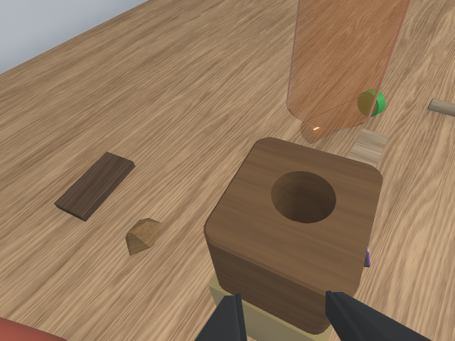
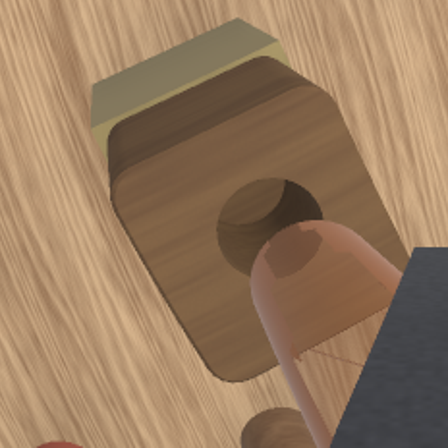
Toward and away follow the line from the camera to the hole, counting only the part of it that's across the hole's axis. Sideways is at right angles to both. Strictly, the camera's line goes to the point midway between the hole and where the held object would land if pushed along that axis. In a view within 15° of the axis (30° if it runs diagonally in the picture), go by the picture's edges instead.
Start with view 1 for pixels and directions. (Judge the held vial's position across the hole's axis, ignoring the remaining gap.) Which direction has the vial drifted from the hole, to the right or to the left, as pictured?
It has drifted to the right.

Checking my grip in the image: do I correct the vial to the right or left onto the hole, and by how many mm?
Left, 2 mm

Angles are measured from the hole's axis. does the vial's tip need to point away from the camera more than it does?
yes

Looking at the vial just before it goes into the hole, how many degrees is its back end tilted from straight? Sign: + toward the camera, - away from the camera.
-8°

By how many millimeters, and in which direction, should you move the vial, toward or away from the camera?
4 mm toward the camera

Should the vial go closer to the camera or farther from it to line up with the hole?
Closer
